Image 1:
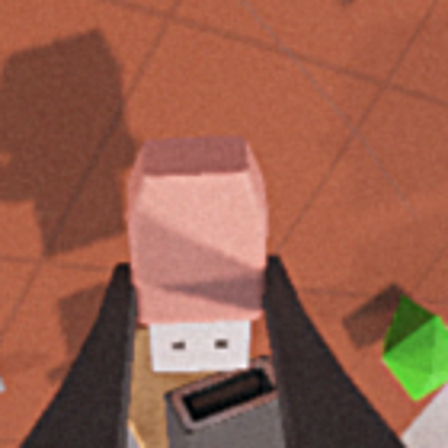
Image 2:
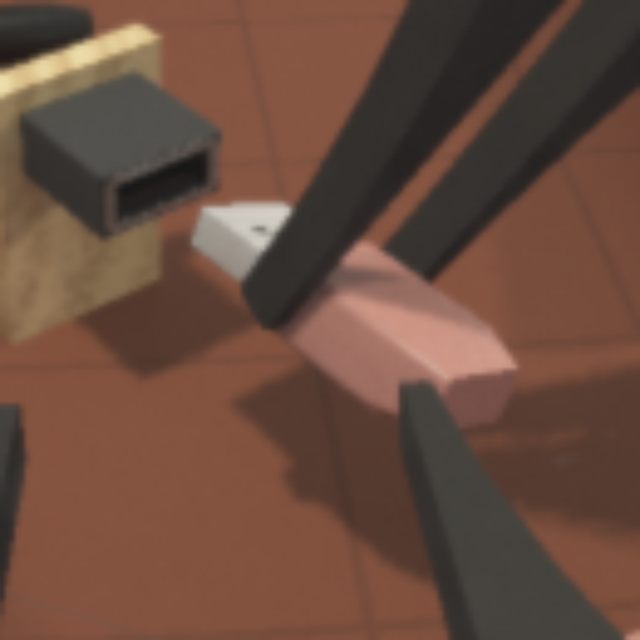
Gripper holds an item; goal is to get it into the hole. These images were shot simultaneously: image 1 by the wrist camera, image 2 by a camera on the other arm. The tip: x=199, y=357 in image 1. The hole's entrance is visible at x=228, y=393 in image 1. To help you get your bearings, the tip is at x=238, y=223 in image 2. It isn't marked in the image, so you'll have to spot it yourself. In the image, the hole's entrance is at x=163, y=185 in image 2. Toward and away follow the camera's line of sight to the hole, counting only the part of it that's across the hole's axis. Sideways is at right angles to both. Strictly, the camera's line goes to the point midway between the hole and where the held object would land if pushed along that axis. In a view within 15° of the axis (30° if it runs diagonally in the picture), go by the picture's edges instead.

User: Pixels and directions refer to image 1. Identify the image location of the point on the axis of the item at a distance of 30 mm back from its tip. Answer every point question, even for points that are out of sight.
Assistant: x=196, y=189
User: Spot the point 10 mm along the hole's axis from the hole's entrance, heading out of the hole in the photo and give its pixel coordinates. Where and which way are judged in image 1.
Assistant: x=228, y=349
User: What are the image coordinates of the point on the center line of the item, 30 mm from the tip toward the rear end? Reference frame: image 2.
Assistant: x=439, y=372
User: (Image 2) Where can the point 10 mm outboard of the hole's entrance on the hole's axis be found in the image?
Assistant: x=221, y=230
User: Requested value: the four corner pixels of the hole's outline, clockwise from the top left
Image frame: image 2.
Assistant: x=113, y=185, x=210, y=146, x=209, y=184, x=115, y=225
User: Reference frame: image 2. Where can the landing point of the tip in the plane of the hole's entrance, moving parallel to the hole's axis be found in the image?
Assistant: x=188, y=185
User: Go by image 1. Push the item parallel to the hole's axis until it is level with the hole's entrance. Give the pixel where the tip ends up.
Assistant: x=201, y=394
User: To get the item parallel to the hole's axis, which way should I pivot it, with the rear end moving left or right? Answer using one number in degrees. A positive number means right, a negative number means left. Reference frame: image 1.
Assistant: -1
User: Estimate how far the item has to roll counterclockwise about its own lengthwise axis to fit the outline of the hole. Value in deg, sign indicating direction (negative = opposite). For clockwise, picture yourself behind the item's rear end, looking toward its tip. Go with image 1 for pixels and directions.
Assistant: +22
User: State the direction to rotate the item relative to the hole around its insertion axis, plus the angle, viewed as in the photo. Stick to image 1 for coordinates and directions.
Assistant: counterclockwise, 22°
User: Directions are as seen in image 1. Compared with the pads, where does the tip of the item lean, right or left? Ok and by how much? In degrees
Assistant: Left, 1 degree
